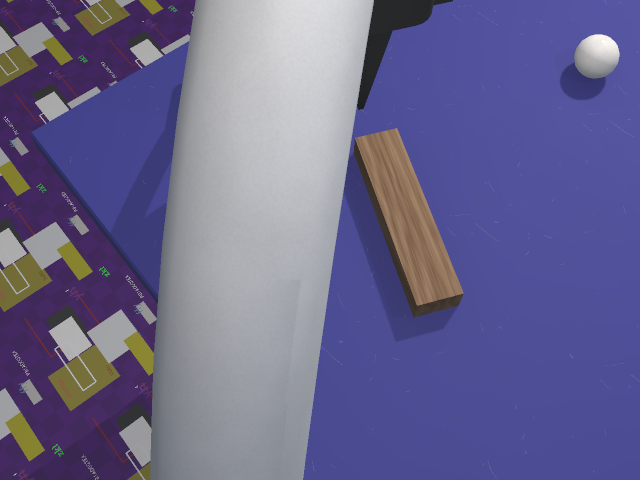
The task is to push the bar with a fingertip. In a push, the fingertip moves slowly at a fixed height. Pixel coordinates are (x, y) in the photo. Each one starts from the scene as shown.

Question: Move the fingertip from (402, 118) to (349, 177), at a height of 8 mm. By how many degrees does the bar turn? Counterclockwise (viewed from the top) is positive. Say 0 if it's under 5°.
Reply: 22

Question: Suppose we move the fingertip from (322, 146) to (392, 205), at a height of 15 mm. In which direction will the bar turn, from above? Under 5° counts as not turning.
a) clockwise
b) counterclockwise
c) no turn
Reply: a

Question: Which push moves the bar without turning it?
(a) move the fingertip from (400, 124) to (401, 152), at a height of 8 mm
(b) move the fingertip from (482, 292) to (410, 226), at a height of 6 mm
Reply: (a)

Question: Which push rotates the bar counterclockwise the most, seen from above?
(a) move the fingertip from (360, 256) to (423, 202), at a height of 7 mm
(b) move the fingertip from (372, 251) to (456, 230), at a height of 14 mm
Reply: (b)

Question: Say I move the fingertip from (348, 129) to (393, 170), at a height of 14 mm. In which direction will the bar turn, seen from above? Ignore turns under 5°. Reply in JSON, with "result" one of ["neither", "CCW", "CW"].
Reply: {"result": "CW"}

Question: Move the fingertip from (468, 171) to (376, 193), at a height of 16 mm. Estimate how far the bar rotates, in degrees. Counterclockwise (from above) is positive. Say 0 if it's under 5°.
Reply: 24

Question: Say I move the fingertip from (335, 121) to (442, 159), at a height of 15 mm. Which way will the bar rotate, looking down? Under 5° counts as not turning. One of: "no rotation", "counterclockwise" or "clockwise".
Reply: clockwise

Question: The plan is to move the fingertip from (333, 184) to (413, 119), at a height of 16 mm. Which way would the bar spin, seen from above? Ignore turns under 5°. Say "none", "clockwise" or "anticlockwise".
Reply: clockwise

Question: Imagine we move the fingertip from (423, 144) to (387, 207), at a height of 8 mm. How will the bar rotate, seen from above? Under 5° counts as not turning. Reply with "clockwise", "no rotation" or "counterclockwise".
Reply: counterclockwise
